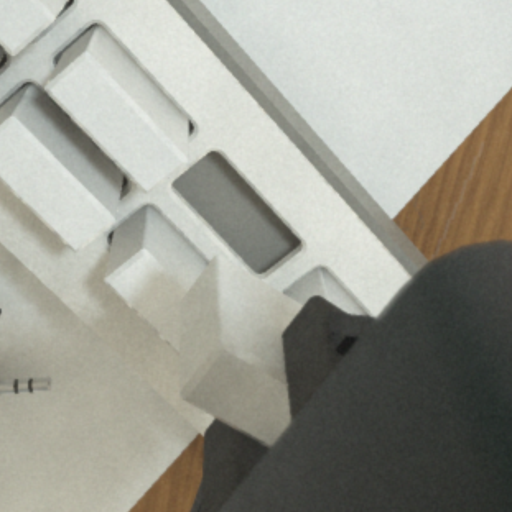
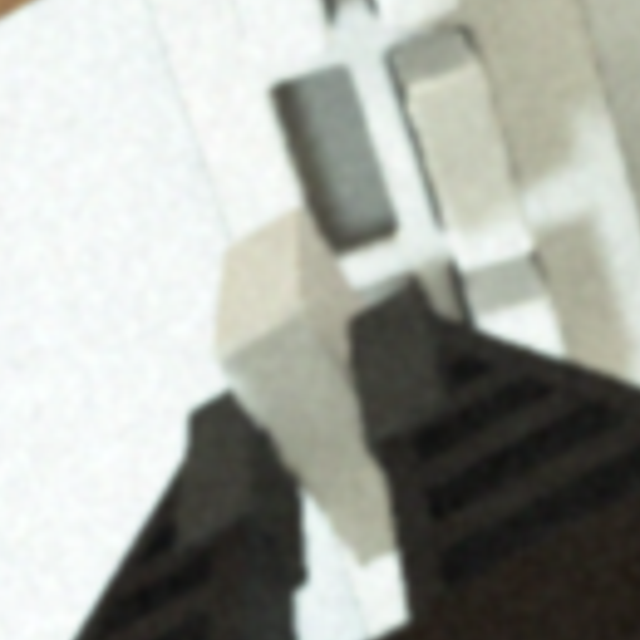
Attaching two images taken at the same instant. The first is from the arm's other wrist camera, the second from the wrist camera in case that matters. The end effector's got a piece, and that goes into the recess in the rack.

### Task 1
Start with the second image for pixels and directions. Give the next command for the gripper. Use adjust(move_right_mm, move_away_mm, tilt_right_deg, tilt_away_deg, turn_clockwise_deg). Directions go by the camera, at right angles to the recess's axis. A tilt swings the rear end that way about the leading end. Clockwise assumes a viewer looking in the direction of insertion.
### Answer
adjust(4.0, -1.8, 0, 0, 15)
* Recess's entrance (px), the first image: [238, 218]
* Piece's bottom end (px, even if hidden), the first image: [269, 319]
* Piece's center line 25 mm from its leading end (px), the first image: [285, 416]
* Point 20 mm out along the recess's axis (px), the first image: [243, 263]
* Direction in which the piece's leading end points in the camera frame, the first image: [-0.04, -0.32, 0.95]
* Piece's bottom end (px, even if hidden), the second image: [323, 319]
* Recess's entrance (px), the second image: [337, 165]
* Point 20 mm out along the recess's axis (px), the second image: [344, 214]
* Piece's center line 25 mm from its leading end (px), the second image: [331, 438]
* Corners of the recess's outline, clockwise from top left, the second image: [265, 86], [349, 60], [406, 242], [325, 266]
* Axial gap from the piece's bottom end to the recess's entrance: 46 mm
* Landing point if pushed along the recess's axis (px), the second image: [310, 180]
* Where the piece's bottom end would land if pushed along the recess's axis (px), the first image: [251, 201]
